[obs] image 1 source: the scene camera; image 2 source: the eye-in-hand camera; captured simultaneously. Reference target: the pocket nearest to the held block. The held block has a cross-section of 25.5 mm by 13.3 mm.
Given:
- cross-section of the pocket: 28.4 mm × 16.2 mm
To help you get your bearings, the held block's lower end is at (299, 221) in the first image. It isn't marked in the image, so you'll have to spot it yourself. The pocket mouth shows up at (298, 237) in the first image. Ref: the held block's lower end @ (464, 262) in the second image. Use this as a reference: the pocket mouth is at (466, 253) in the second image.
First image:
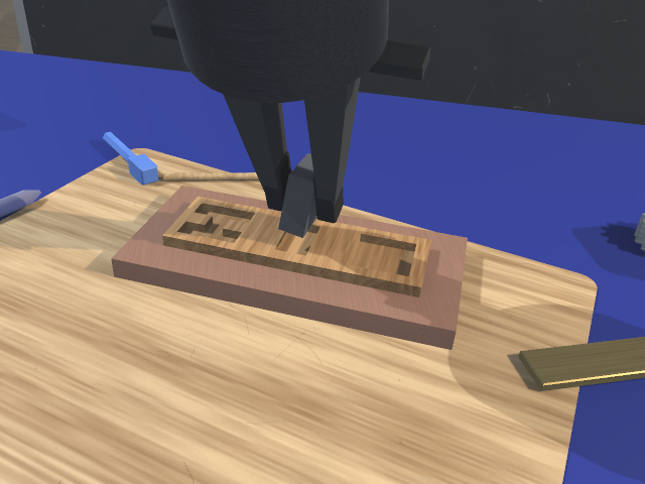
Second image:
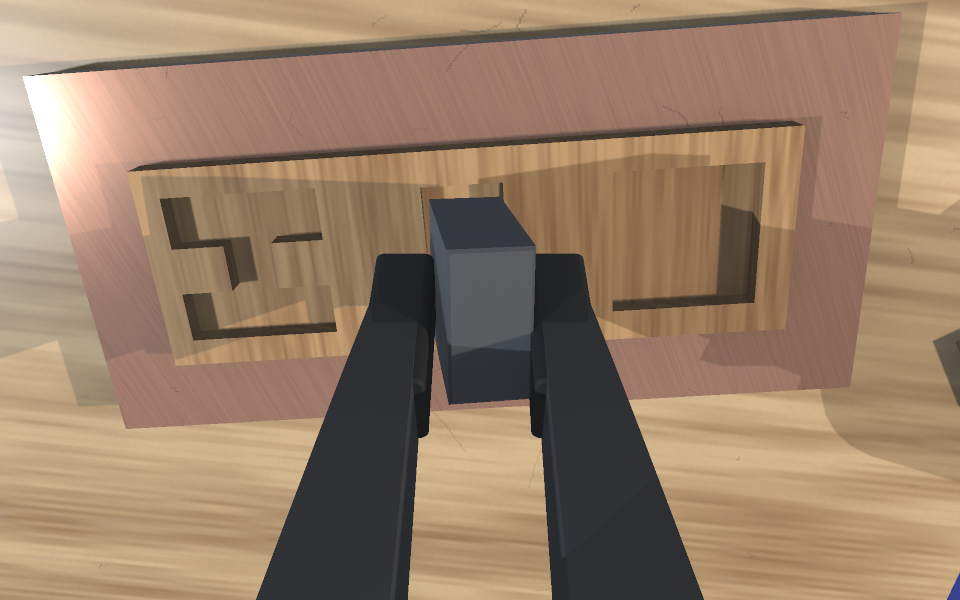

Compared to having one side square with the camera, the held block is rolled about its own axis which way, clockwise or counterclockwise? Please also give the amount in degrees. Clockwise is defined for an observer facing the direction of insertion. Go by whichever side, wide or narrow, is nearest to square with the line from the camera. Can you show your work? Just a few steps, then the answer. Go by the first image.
Across its leading end, its midline runs from (288, 217) to (310, 225)
Square to the camera, that would run from (287, 219) to (311, 224)
So it's rolled about 14° clockwise
Answer: 14° clockwise
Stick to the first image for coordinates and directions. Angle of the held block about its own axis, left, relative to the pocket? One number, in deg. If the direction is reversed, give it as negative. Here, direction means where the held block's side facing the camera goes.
+4
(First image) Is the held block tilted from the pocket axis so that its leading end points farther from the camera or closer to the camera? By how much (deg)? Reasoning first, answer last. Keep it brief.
If it were straight, the held block would be seen about 58° from end-on
It's seen about 56° from end-on
Its back end leans 58 - 56 = 2° closer to the camera, so its leading end points farther from the camera
Answer: 2° farther
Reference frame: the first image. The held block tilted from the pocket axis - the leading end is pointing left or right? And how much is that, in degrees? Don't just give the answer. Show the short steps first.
Leading end at (299, 221)
30 mm back along its center line: (310, 170)
If it were straight, that would be at (301, 168)
The difference has a component of 8.9 px right
At about 2.09 px/mm, that's 8.9 / 2.09 = 4.3 mm
Its back end leans asin(4.3 / 30) = 8° that way, so its leading end points left
Answer: 8° left
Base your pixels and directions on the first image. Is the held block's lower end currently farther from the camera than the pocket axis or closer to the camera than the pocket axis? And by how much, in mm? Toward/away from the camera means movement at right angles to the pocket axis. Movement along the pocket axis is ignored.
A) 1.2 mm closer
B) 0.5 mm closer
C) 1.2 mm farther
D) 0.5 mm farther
C
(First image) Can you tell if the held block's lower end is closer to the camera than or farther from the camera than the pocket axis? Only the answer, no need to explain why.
Farther
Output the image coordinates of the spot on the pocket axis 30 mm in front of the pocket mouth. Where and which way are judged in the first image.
(300, 185)
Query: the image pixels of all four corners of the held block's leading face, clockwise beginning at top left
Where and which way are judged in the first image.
(296, 206), (318, 214), (302, 237), (279, 229)
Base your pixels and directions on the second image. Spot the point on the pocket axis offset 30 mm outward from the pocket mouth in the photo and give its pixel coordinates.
(463, 311)
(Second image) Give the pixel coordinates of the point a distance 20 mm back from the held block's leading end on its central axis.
(479, 300)
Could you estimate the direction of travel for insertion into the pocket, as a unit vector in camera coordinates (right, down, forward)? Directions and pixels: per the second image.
[0.00, -0.38, 0.93]
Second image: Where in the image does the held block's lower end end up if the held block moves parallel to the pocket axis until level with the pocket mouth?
(465, 248)
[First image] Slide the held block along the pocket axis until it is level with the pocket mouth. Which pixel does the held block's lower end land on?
(298, 236)
